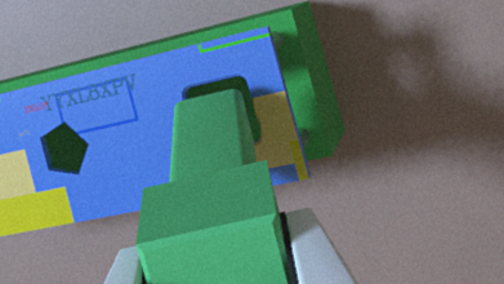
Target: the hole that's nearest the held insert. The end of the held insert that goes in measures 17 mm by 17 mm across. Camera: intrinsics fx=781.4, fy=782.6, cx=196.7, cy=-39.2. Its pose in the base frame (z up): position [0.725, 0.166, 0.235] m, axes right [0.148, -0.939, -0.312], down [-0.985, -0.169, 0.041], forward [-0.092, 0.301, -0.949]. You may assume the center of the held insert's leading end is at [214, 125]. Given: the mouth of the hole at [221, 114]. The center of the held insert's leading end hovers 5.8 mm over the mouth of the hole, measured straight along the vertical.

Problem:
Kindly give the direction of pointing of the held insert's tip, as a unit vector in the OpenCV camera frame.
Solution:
[0.00, -0.23, 0.97]
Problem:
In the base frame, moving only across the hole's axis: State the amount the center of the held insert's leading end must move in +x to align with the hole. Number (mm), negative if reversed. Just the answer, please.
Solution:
+1.2
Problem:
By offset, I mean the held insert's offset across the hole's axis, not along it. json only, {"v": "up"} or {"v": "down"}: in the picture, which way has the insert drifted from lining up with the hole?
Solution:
{"v": "down"}
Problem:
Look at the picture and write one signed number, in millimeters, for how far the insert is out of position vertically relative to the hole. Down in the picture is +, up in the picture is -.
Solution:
+1.2 mm
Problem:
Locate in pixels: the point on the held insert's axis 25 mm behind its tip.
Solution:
[216, 175]
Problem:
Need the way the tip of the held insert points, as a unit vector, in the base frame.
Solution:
[0.14, 0.33, -0.93]
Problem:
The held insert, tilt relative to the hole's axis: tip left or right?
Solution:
Left
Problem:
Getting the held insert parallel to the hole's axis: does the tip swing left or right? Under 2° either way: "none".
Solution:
Right
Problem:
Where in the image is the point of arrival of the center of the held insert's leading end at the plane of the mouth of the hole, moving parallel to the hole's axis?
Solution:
[221, 119]
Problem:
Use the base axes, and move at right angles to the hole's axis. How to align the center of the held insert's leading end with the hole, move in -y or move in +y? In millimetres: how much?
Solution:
0.0 mm
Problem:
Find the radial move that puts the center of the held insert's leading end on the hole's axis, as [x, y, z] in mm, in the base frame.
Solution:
[1.2, 0.0, 0.0]
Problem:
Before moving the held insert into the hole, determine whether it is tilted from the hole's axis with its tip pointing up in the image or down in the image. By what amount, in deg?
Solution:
11° up
